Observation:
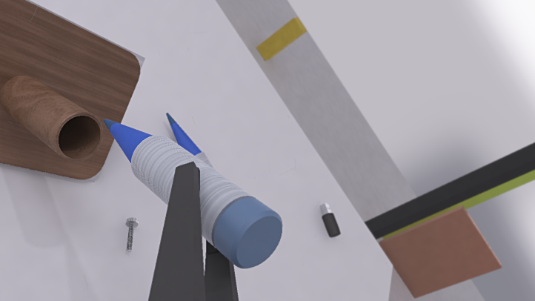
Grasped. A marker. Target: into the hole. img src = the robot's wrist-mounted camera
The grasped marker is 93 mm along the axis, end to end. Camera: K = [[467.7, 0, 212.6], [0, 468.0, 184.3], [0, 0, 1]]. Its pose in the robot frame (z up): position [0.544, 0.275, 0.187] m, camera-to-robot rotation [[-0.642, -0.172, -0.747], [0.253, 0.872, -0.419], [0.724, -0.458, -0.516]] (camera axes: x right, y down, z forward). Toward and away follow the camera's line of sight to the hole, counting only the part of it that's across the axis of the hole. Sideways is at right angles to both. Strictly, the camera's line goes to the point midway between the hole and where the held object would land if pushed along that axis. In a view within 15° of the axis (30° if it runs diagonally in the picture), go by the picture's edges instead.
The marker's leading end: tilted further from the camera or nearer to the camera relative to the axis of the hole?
further
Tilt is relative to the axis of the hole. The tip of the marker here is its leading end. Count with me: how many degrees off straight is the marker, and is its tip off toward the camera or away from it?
3 degrees, away from the camera.
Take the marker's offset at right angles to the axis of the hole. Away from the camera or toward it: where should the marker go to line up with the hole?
Toward it
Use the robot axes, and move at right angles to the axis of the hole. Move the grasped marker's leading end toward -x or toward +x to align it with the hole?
+x
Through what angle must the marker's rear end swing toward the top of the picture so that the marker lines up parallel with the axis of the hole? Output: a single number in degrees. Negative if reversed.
+4
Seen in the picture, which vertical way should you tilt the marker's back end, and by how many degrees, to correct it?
Up, 4°
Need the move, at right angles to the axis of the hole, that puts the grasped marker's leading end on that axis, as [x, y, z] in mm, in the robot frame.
[6.8, 6.0, -7.4]
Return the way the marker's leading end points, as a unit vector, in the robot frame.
[-0.07, -0.81, -0.58]
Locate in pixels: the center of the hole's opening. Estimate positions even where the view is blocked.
(80,137)
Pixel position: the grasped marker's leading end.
(105,120)
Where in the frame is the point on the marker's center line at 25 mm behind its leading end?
(135,144)
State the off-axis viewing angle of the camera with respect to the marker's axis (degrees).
31
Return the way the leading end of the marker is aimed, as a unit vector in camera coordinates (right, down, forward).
[-0.58, -0.42, 0.69]
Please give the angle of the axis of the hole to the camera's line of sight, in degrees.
33
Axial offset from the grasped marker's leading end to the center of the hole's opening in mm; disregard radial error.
2 mm
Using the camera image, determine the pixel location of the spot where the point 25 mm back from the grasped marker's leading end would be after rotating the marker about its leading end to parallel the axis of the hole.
(140,142)
